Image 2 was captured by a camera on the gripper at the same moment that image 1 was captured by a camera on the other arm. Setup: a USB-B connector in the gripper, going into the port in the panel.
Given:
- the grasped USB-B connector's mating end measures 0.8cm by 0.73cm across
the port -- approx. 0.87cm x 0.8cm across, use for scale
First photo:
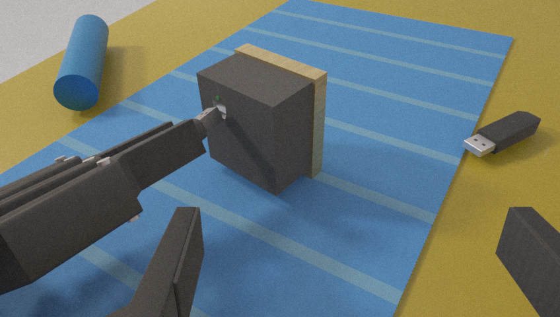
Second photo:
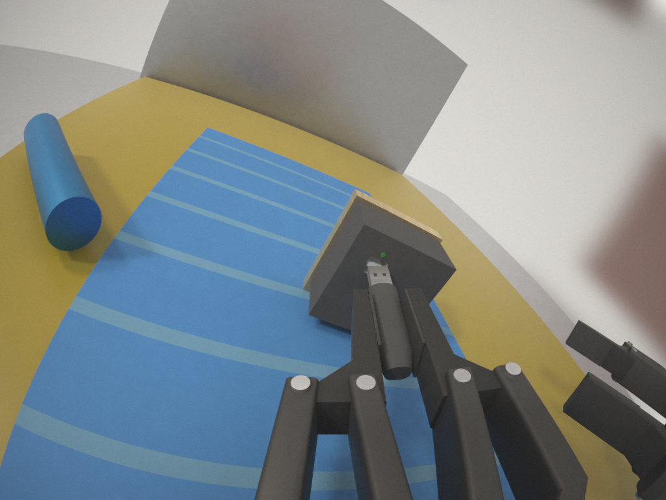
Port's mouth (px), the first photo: (219, 110)
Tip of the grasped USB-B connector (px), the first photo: (216, 113)
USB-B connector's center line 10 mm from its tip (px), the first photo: (201, 125)
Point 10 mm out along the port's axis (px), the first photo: (203, 119)
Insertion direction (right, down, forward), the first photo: [0.65, -0.50, 0.57]
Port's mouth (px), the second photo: (374, 267)
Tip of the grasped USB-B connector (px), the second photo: (376, 272)
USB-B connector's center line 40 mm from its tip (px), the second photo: (393, 352)
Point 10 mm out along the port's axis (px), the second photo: (377, 281)
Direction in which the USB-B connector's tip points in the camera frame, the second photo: [-0.03, -0.59, 0.81]
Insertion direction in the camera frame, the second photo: [-0.01, -0.50, 0.86]
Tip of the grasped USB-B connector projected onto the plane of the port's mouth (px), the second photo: (375, 268)
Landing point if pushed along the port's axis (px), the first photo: (221, 111)

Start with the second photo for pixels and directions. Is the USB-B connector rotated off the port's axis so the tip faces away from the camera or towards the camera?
Towards

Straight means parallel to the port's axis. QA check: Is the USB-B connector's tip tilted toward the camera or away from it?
The tip is tilted 6° toward the camera.

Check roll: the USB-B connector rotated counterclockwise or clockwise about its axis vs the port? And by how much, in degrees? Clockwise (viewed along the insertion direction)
Counterclockwise, 27°

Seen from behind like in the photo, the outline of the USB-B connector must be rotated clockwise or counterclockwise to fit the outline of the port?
clockwise

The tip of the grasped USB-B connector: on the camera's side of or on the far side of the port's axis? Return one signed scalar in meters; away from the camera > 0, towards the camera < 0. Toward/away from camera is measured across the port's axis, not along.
0.0007
